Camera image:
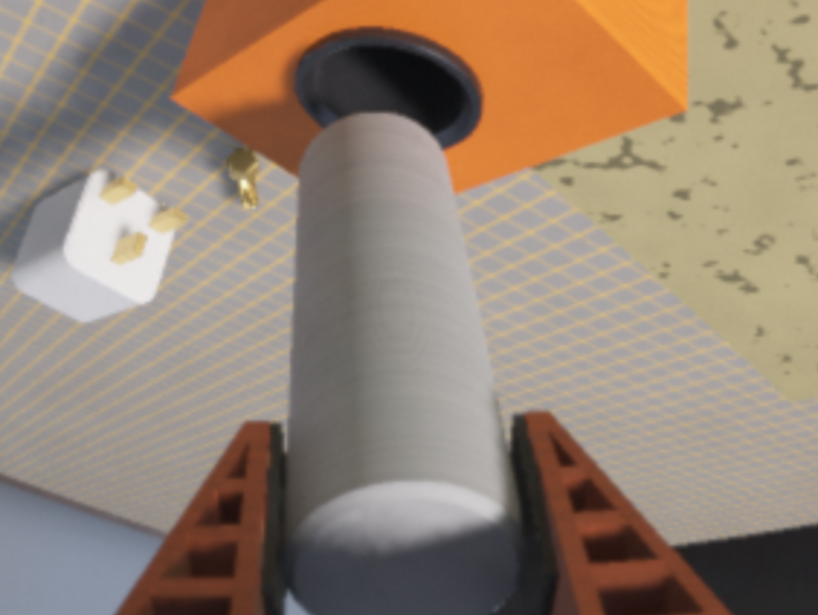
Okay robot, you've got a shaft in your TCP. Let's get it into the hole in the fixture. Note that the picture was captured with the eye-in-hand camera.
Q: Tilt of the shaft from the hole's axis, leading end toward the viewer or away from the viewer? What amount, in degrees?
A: Away, 31.4°
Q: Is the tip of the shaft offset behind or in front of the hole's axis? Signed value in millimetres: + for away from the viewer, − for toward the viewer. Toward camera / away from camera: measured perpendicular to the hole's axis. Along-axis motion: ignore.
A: 1.7
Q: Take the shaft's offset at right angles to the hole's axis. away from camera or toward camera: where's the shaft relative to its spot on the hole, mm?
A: away from camera, 1.7 mm
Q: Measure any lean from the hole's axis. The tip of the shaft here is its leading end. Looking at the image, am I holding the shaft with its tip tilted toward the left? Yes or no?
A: Yes
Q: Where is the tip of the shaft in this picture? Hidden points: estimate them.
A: [373, 177]
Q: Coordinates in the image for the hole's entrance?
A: [387, 101]
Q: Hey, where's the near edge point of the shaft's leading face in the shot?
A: [380, 116]
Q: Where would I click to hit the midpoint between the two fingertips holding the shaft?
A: [397, 460]
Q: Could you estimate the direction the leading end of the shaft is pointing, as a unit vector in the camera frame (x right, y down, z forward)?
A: [0.00, -0.56, 0.83]
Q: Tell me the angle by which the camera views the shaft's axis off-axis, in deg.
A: 27.6°
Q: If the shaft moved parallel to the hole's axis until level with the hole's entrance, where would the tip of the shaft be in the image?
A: [388, 106]
